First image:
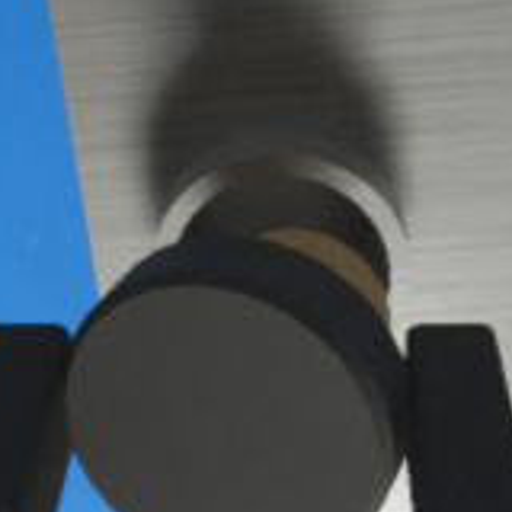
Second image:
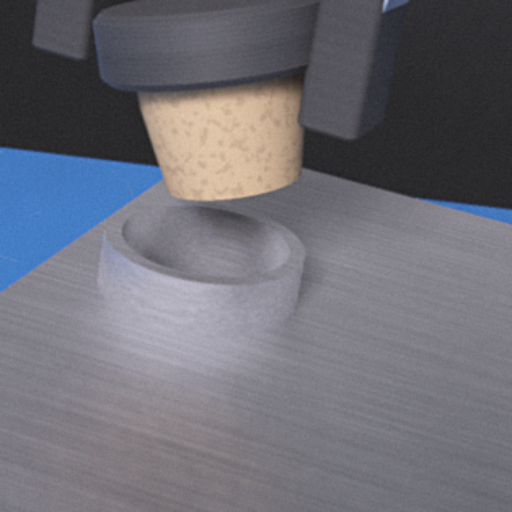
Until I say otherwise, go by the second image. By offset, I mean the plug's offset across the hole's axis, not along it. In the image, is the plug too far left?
No
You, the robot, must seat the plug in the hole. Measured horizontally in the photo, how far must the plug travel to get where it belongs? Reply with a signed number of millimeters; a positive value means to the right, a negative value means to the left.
-2.3 mm
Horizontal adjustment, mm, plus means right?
-2.3 mm
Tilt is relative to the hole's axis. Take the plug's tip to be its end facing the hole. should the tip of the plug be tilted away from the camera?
yes
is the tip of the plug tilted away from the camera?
no
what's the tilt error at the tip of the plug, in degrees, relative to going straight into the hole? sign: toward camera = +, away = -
+6°
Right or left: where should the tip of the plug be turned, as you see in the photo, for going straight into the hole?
left
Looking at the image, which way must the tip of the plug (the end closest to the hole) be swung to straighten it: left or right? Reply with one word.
left
